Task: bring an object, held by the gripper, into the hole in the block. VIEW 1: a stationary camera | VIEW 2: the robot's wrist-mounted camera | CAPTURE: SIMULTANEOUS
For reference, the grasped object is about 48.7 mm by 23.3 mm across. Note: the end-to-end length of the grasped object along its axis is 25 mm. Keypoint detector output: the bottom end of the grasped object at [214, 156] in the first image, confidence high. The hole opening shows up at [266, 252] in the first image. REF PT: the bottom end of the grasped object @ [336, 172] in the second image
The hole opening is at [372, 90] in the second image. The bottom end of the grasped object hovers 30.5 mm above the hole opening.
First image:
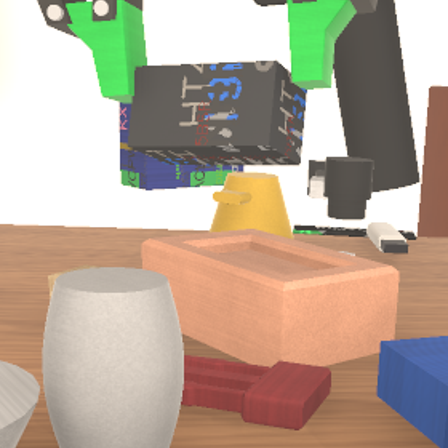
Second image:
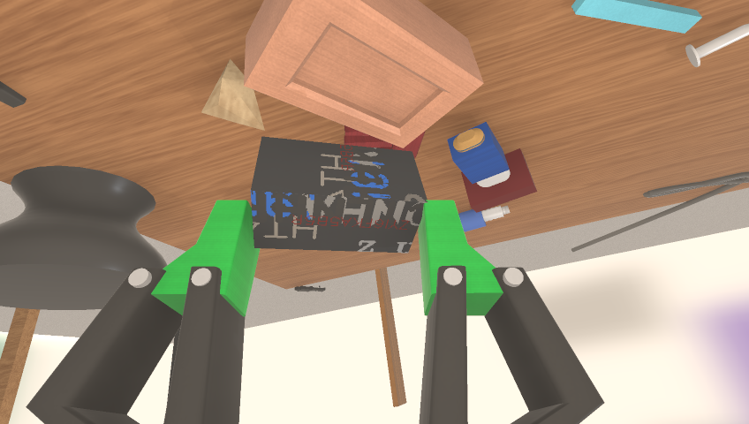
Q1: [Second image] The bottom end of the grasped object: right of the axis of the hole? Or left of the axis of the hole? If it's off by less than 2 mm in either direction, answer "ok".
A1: Left

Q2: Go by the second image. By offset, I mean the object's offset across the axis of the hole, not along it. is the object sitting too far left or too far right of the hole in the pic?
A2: too far left

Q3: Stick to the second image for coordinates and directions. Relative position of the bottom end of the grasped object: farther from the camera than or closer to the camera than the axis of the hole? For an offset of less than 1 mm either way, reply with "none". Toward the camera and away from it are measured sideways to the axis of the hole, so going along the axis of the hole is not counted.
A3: Farther

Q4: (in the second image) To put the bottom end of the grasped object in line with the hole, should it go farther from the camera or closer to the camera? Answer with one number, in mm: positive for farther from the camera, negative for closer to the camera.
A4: -5

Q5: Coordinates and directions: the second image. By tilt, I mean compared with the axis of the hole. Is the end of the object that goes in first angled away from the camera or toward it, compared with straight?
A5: away

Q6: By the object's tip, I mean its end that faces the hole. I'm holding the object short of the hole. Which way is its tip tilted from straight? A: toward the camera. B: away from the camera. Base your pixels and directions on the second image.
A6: B

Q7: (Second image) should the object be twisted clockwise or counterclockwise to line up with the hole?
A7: clockwise

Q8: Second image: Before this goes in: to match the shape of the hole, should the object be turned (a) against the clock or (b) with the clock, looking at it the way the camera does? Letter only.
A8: b

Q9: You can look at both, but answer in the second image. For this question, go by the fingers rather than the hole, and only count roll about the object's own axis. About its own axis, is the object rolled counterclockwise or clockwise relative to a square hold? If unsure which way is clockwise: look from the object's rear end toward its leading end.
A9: Clockwise
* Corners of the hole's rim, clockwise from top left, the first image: [188, 242], [250, 235], [349, 263], [286, 272]
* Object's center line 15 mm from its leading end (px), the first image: [219, 109]
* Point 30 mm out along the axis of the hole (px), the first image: [269, 160]
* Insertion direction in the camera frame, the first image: [-0.06, 0.95, 0.29]
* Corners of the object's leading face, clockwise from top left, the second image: [261, 136], [412, 151], [396, 201], [263, 192]
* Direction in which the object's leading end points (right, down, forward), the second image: [-0.12, -0.70, 0.70]
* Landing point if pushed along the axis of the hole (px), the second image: [330, 105]
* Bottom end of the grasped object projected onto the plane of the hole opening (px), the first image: [213, 251]
